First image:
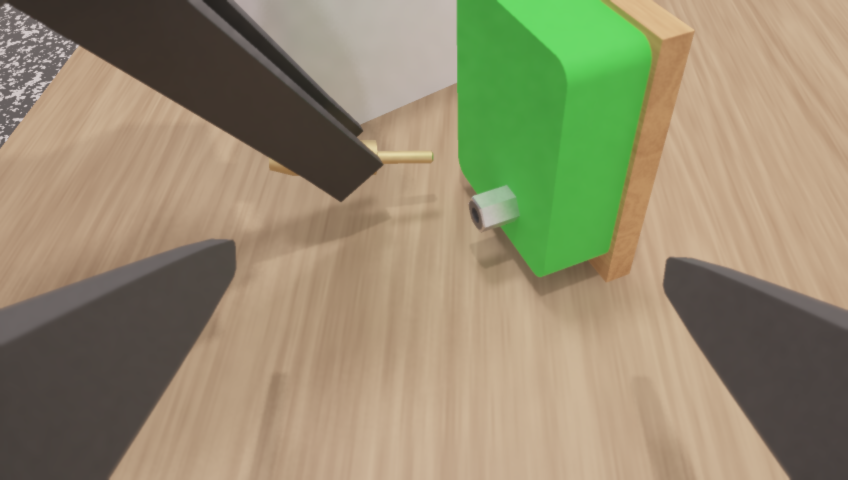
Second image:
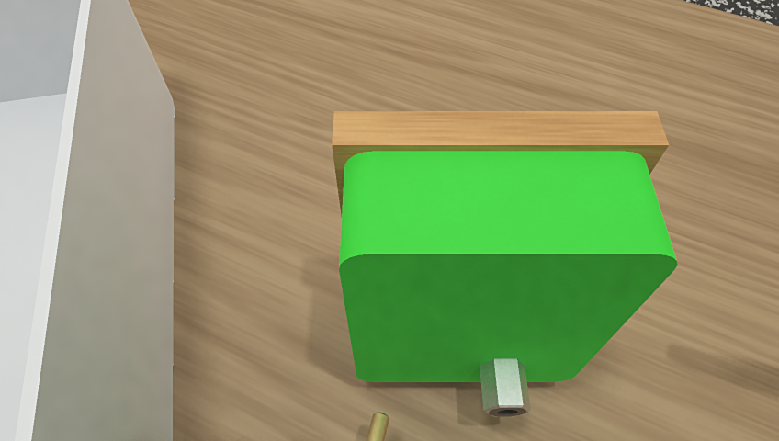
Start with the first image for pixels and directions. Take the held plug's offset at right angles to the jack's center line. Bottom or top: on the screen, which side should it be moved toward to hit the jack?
bottom
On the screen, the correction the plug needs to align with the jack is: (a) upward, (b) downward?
(b) downward
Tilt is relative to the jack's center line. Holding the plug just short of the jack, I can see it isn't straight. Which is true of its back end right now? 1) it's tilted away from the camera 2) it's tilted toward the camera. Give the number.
1
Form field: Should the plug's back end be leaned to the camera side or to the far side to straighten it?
The back end should be leaned 4° to the camera side.
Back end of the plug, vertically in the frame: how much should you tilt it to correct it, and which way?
16°, down
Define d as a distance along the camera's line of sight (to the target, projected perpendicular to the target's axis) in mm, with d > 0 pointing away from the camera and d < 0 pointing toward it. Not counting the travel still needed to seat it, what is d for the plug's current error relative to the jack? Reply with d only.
21.4
